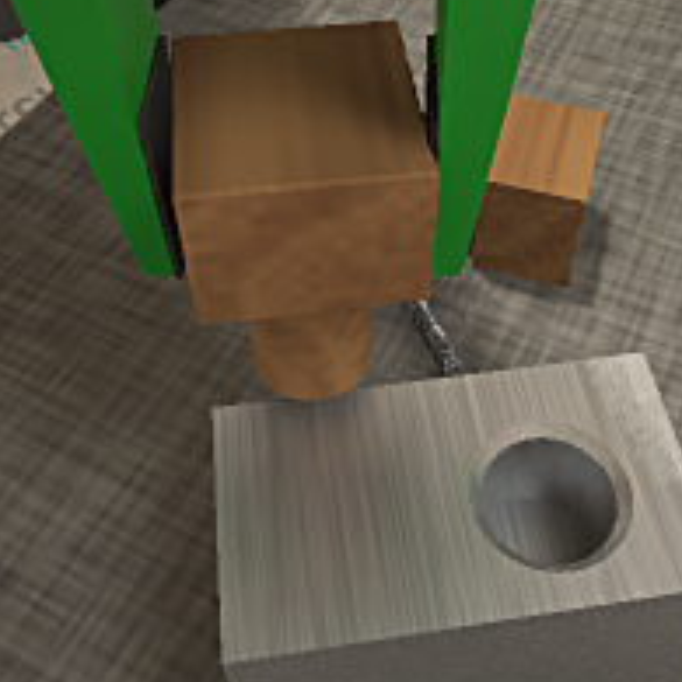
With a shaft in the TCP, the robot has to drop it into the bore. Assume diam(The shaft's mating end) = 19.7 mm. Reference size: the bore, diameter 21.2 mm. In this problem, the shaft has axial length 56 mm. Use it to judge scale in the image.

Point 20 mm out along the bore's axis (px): [568, 424]
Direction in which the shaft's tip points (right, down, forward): [-0.02, 0.68, 0.74]
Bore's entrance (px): [550, 492]
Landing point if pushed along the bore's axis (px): [313, 366]
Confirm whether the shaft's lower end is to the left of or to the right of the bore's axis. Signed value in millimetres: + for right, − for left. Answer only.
-39.1
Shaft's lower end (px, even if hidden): [312, 356]
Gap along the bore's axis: 3.0 mm
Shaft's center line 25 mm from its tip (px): [306, 258]
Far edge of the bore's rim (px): [548, 431]
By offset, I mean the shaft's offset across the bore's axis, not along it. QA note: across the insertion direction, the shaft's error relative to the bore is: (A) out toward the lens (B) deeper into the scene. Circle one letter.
B
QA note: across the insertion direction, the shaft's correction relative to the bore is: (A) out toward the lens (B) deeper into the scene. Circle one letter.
A
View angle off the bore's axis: 28 degrees
